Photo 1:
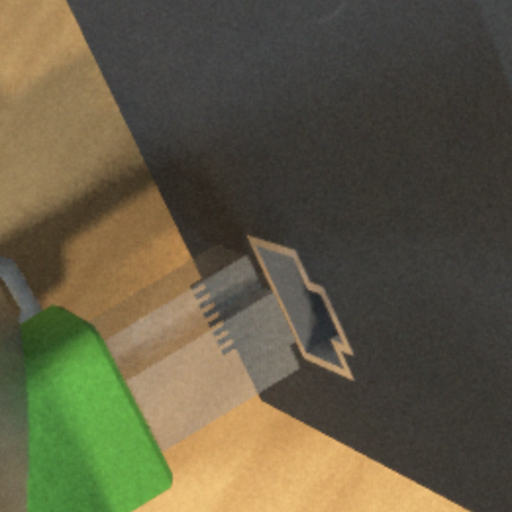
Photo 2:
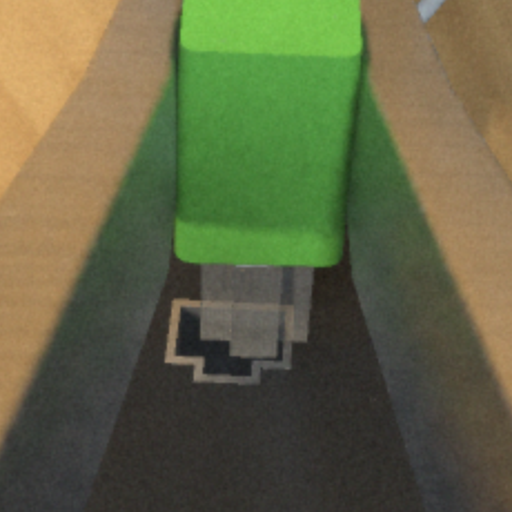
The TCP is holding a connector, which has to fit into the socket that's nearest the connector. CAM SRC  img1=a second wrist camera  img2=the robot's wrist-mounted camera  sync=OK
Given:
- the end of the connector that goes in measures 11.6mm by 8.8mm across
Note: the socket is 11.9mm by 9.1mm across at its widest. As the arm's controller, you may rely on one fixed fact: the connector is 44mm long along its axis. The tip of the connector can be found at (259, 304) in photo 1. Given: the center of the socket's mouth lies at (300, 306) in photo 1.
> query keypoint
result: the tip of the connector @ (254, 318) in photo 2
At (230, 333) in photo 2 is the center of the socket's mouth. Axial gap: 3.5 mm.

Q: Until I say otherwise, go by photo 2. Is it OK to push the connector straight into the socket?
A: No. Swing the connector's rear end 2° towards the camera, pivoting on its tip. Roll it 3° clockwise, as seen from its rear end. Move the connector 3 mm left and 1 mm away from the camera. Then slide it straight in.
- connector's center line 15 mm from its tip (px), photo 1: (116, 391)
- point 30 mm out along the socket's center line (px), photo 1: (23, 487)
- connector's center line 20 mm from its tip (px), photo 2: (261, 192)
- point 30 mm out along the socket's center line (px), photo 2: (233, 149)
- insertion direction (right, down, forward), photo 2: [-0.08, 0.74, 0.67]
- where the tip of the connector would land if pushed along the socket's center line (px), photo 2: (253, 337)
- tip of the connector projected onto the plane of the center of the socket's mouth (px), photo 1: (291, 283)
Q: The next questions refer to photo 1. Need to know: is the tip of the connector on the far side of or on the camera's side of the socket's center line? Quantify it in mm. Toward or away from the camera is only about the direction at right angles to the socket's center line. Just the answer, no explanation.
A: 1 mm to the camera's side
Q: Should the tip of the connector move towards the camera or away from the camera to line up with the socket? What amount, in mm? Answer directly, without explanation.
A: 1 mm away
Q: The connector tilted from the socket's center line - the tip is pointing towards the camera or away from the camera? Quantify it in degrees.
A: 1° towards
